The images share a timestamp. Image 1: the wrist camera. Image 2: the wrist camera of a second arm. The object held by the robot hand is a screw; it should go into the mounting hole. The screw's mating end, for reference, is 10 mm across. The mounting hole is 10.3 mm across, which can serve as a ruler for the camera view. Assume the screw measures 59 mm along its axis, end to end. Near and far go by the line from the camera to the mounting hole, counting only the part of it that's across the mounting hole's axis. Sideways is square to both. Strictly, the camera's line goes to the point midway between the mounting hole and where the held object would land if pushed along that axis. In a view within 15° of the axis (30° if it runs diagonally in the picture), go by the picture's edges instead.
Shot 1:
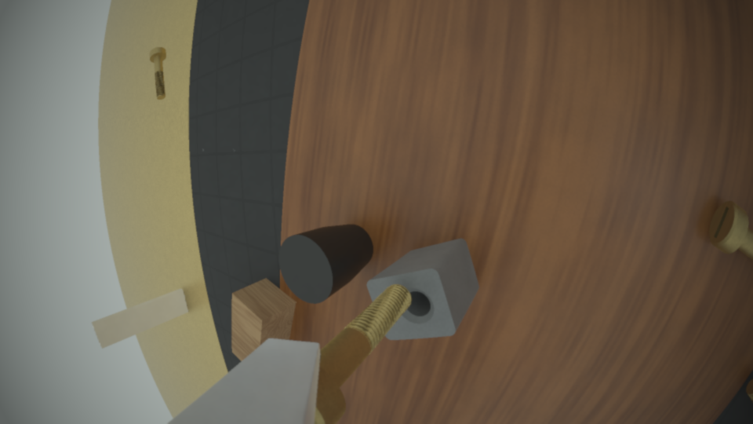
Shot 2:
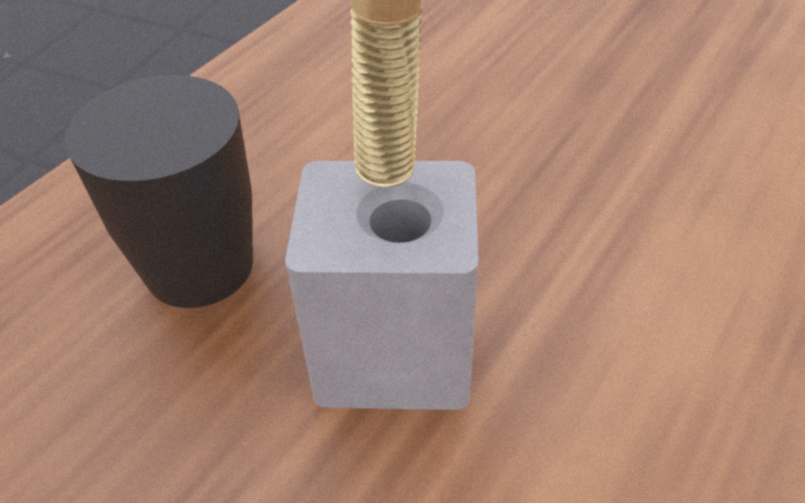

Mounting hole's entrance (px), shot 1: [415, 306]
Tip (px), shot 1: [398, 296]
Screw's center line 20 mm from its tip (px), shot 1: [372, 325]
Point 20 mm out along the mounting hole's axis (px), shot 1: [388, 334]
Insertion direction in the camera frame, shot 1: [0.50, -0.18, 0.85]
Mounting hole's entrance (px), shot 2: [400, 211]
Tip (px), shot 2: [384, 168]
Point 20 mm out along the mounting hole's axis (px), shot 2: [395, 111]
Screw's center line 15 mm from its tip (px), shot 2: [385, 94]
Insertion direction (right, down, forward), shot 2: [0.03, 0.68, 0.73]
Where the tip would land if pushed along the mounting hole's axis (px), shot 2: [385, 186]
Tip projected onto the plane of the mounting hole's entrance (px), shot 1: [403, 291]

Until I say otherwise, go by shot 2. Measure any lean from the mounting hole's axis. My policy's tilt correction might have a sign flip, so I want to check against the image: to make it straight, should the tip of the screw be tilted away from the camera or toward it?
The tip should be tilted toward the camera.

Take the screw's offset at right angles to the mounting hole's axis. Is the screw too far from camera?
Yes

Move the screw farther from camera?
No

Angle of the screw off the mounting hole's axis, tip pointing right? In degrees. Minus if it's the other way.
-3

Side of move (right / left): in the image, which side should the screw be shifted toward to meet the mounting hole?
Right

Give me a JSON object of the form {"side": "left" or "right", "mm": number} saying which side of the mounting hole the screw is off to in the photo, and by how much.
{"side": "left", "mm": 2}
